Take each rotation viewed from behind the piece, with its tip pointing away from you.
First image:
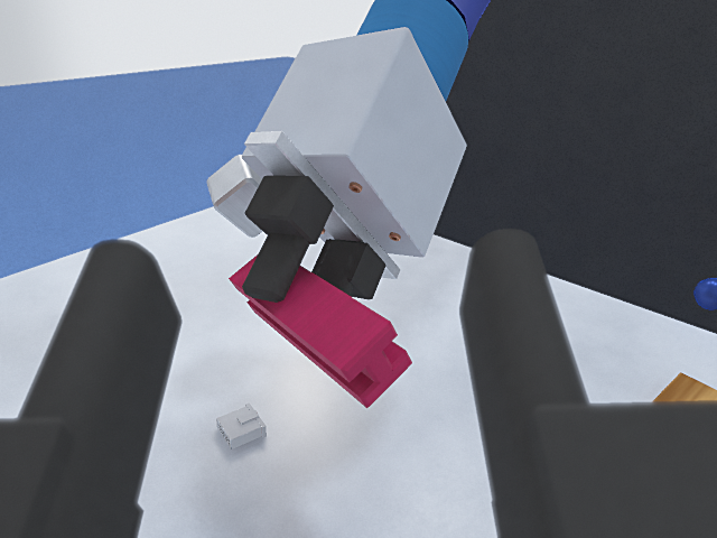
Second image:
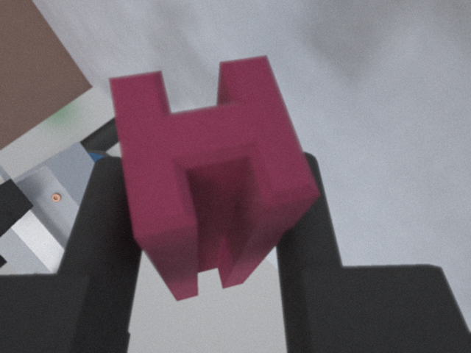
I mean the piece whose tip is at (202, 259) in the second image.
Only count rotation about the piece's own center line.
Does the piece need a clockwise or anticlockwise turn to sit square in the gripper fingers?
clockwise

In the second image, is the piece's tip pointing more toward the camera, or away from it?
away

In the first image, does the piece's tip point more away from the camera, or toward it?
toward
